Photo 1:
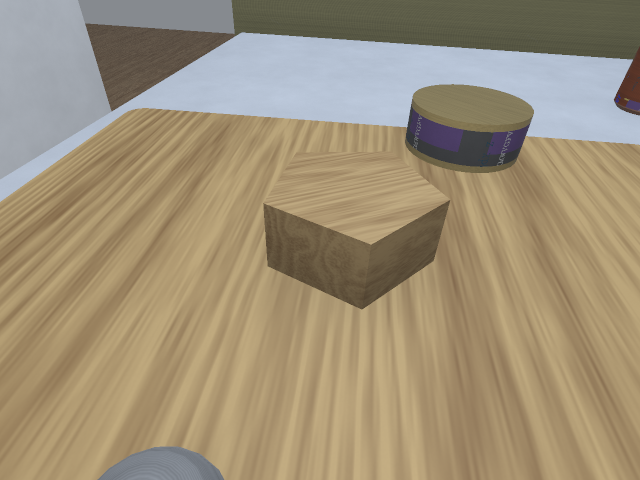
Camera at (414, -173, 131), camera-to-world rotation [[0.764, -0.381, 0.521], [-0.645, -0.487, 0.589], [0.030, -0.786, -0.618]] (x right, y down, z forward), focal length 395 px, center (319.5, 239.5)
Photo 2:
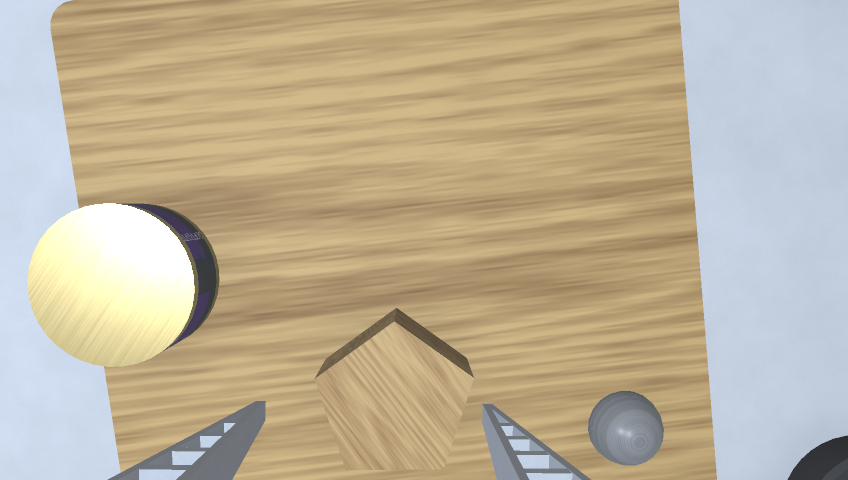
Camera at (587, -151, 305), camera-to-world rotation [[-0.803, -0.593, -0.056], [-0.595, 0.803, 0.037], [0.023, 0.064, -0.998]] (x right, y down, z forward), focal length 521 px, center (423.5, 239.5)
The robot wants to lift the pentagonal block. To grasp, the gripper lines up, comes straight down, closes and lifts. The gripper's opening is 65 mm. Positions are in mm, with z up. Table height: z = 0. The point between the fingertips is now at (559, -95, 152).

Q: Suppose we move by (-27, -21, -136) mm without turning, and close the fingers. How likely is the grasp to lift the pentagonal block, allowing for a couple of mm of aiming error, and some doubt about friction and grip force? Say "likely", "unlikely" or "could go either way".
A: unlikely
